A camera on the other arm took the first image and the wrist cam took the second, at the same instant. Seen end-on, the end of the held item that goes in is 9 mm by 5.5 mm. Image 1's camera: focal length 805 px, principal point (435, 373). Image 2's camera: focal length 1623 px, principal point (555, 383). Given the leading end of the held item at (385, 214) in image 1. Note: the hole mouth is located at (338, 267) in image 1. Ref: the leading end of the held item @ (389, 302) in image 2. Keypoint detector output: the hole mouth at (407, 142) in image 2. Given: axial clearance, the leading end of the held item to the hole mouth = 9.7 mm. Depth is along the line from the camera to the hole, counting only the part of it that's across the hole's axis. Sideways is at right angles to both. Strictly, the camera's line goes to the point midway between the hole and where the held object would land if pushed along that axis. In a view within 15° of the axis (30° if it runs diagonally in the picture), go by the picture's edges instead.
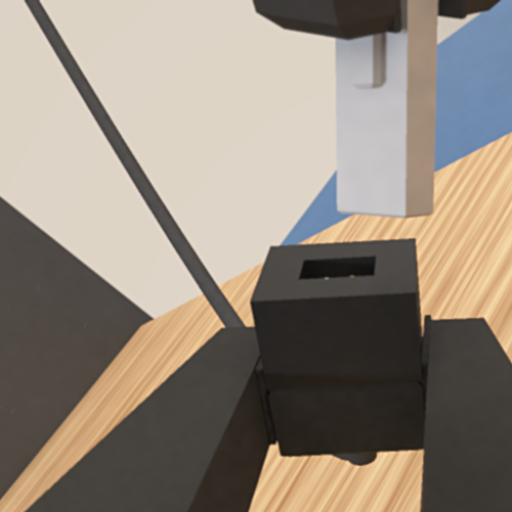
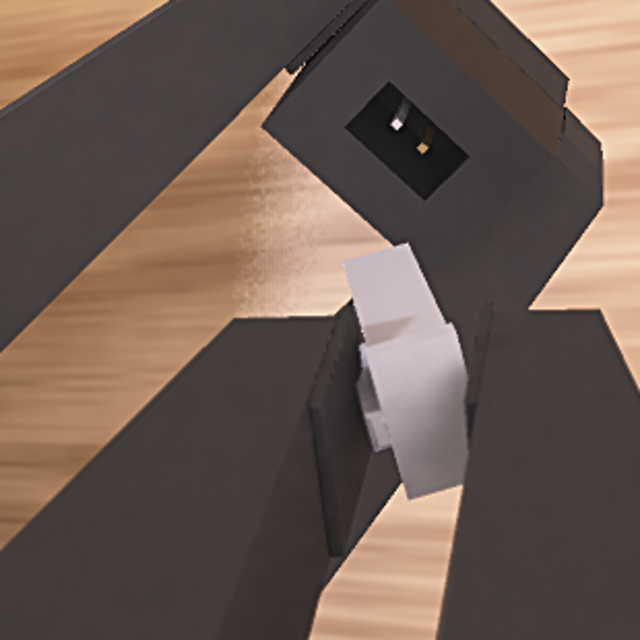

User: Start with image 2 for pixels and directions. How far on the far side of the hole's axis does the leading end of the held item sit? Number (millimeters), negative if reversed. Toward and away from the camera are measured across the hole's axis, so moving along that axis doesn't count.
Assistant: 9.9
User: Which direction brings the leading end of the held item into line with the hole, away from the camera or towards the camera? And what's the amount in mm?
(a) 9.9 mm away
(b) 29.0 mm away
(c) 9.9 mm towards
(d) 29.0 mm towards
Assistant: c
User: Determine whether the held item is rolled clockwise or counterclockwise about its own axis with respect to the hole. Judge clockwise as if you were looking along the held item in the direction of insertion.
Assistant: Clockwise
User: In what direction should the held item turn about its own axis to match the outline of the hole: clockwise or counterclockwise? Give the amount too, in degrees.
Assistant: Counterclockwise, 33 degrees
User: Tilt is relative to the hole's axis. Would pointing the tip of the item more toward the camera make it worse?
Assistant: No
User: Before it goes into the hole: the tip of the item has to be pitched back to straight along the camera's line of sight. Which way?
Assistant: Toward the lens
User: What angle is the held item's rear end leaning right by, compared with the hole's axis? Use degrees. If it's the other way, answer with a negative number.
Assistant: 10
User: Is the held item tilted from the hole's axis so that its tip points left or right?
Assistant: Left
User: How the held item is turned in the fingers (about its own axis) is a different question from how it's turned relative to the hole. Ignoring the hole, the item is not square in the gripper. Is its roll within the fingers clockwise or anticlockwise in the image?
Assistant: Anticlockwise
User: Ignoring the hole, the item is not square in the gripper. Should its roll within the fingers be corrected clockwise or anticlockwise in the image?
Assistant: Clockwise
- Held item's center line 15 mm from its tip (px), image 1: (386, 68)
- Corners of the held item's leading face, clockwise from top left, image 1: (337, 213), (367, 210), (433, 215), (405, 218)
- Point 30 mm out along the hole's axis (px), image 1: (304, 5)
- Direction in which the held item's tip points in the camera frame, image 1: [-0.02, 0.96, 0.28]
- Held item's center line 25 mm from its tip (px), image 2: (425, 399)
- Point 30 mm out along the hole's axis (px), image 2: (343, 285)
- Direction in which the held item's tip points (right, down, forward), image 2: [-0.19, -0.31, 0.93]
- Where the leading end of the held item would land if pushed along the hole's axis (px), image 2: (406, 256)
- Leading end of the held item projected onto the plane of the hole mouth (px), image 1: (392, 293)
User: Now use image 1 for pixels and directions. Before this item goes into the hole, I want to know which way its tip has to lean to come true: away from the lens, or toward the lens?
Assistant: Away from the lens
